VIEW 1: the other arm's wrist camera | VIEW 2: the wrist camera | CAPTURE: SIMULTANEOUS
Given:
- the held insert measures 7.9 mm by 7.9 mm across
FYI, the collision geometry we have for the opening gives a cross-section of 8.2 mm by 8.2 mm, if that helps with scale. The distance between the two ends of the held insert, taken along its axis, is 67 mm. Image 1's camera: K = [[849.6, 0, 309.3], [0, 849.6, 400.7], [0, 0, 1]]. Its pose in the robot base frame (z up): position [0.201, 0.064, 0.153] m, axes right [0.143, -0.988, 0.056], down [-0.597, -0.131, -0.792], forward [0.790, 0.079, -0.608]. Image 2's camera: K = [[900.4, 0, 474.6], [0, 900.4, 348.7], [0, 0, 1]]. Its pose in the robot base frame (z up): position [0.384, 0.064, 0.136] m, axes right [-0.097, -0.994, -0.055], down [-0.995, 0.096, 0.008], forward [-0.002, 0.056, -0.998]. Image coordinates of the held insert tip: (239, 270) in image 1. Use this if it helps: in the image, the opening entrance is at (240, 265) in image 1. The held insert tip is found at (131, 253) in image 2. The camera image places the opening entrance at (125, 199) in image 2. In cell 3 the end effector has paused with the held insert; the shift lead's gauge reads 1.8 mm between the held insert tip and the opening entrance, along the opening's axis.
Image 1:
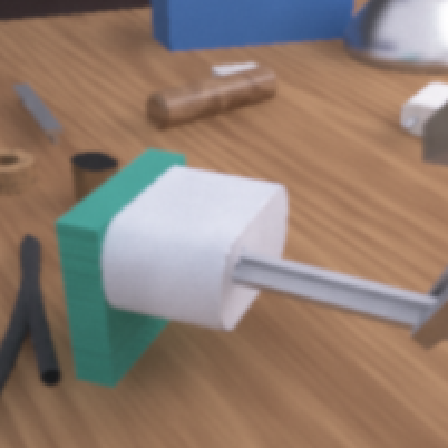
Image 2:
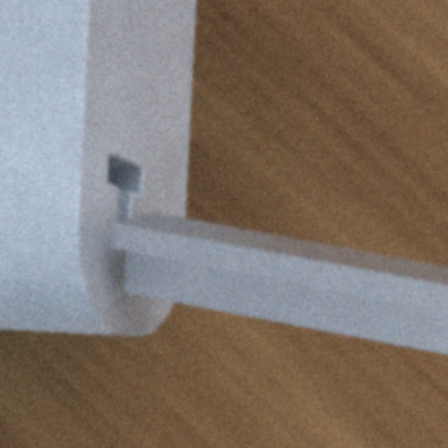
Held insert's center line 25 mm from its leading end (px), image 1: (325, 292)
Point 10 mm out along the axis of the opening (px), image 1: (275, 272)
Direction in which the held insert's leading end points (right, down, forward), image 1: [-0.91, -0.28, 0.31]
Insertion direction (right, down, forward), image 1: [-0.96, -0.22, 0.20]
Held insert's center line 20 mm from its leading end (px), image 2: (314, 288)
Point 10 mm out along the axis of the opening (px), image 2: (216, 204)
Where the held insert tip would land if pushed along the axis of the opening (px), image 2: (114, 252)
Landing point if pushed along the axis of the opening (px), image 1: (232, 268)
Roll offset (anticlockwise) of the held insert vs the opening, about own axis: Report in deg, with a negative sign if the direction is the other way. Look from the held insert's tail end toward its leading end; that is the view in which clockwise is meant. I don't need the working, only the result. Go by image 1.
16.6
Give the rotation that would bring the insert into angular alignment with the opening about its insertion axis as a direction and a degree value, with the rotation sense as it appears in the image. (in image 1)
clockwise 16.6 deg
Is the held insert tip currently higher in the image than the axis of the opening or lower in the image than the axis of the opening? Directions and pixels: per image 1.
Lower
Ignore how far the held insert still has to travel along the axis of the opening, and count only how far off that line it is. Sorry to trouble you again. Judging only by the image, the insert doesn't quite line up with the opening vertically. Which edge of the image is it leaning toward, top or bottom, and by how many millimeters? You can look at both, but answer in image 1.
Bottom, 1 mm
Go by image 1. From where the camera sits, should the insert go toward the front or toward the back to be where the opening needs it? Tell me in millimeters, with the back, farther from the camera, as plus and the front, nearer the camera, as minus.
+6 mm
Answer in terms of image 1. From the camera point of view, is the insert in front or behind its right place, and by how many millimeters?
In front, 6 mm
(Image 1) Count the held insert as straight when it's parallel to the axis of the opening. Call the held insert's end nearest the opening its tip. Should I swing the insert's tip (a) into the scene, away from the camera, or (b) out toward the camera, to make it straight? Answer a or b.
b
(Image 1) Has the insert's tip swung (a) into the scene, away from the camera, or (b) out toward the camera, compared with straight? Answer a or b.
a
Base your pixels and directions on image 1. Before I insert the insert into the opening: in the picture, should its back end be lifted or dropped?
Lifted
